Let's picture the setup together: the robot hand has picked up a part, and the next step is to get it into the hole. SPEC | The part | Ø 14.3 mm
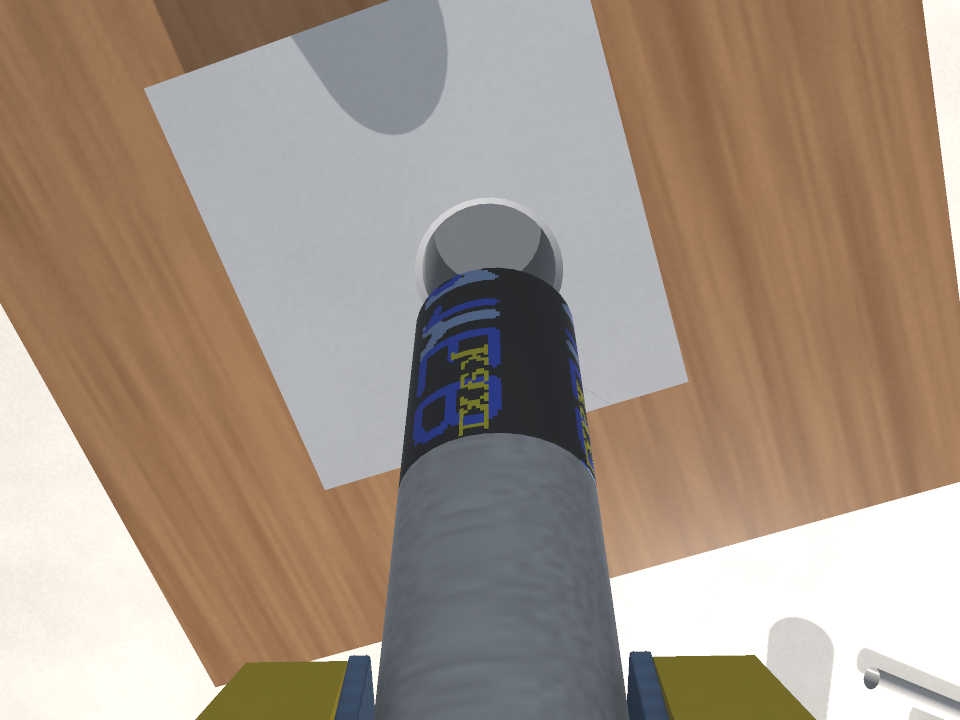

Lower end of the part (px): (494, 330)
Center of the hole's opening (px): (489, 272)
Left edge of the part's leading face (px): (416, 330)
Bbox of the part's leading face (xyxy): [416, 265, 573, 388]
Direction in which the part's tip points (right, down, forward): [0.00, -0.64, 0.77]
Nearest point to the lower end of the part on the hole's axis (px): (491, 323)
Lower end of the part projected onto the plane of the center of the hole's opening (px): (491, 278)

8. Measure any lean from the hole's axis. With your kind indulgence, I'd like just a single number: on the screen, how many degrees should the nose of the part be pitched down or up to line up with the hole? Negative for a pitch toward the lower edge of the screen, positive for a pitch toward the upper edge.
-20°

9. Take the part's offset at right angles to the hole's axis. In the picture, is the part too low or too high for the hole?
It's too low in the picture.

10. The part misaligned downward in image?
Yes
